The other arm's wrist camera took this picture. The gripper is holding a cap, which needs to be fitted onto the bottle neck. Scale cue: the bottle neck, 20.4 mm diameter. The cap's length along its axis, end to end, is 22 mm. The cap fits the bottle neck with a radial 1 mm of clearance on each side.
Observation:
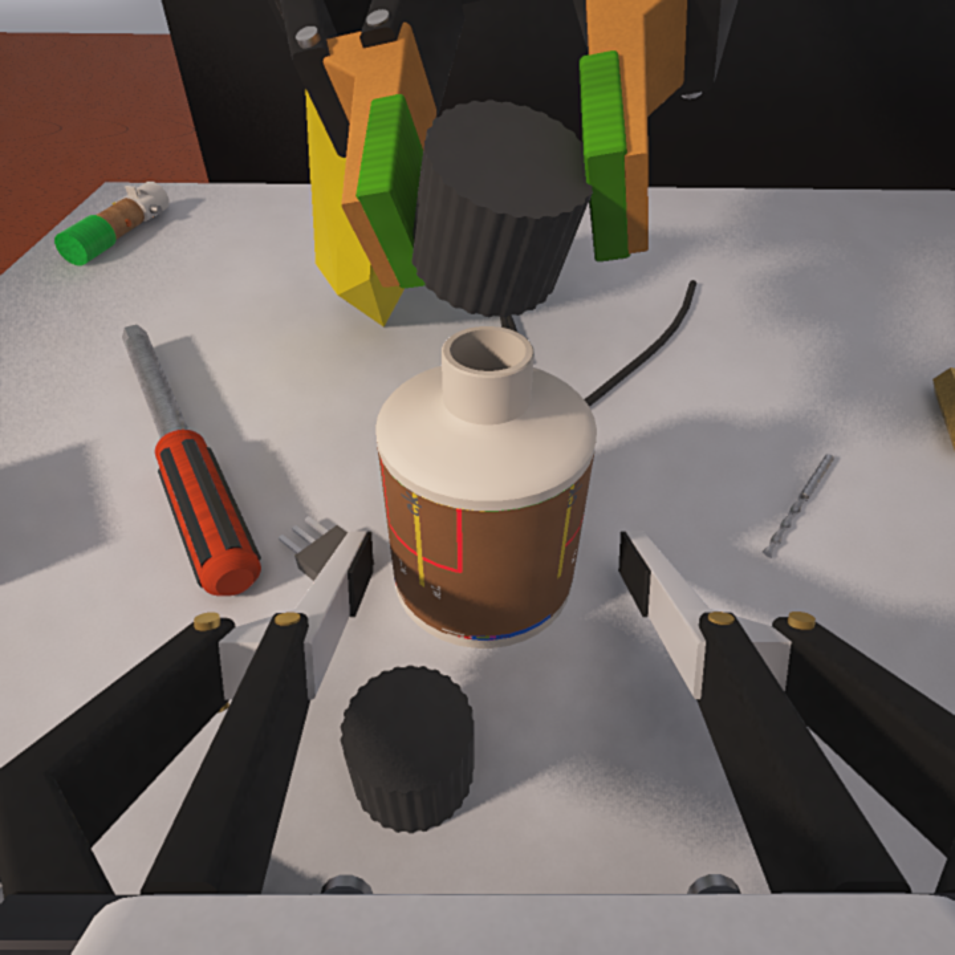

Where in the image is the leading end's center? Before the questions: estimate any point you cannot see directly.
x=485, y=260

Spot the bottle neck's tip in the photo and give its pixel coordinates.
x=487, y=349

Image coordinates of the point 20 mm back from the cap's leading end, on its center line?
x=509, y=168

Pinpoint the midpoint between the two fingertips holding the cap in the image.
x=498, y=228

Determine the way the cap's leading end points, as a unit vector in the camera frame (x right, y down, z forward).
[-0.19, 0.47, 0.86]

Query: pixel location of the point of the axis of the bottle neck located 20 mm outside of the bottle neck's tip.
x=489, y=262

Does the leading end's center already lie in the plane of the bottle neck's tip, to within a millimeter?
No

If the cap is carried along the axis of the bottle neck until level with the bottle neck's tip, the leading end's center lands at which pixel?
x=483, y=363

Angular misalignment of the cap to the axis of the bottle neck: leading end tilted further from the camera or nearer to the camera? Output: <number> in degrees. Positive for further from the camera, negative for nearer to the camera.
18

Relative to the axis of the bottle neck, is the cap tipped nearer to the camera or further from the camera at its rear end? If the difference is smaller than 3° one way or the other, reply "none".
Nearer

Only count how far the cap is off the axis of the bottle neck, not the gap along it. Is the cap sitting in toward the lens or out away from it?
in
